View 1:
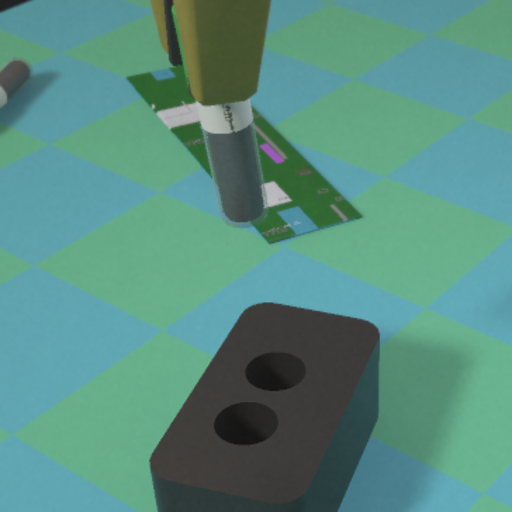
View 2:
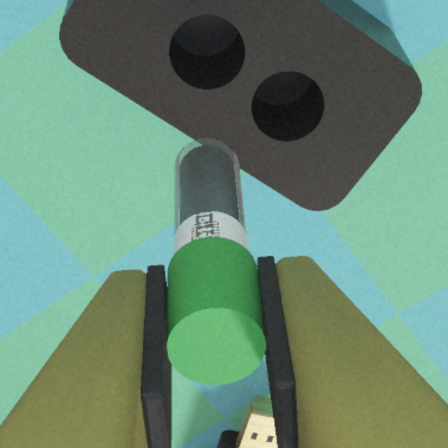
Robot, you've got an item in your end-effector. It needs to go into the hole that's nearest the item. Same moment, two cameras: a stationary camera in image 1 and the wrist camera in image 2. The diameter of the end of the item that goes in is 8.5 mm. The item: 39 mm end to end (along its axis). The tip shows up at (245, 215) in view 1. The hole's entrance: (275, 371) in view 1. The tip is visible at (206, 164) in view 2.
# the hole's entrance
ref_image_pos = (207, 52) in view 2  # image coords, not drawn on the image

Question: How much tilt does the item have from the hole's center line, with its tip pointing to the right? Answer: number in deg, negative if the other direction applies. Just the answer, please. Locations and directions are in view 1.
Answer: 5.4
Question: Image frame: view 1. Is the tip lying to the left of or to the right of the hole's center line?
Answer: left
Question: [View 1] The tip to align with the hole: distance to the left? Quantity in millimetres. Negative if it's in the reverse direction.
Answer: -4
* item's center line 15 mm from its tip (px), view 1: (230, 141)
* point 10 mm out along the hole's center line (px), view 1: (273, 331)
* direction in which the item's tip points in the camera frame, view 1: [0.07, 0.74, 0.67]
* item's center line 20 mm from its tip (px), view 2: (211, 248)
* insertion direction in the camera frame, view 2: [-0.07, -0.54, 0.84]
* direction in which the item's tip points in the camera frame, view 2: [-0.07, -0.62, 0.78]
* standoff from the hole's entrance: 36 mm
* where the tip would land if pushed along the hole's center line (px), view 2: (200, 73)
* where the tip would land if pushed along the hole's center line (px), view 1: (257, 371)
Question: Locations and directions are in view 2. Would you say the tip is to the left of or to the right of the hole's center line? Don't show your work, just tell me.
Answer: left
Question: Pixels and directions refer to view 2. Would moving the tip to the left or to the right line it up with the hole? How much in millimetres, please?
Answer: 1 mm right
